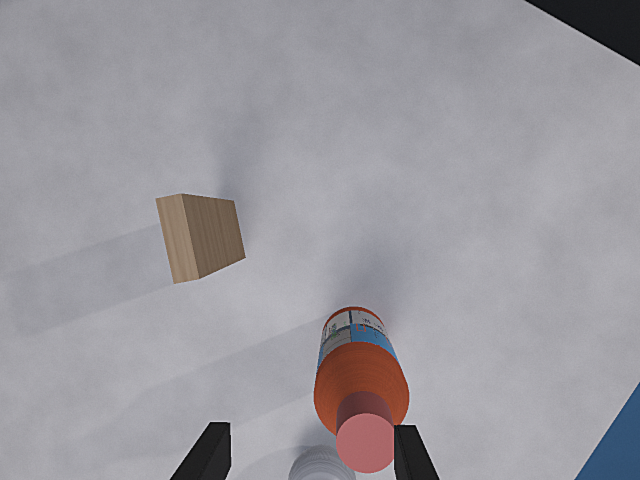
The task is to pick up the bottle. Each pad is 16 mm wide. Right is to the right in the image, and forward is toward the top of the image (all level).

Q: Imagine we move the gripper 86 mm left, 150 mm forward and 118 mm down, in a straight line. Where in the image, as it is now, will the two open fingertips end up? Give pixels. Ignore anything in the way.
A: (142, 103) and (232, 101)

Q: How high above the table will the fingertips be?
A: 82 mm

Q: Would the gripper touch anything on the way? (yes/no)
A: no
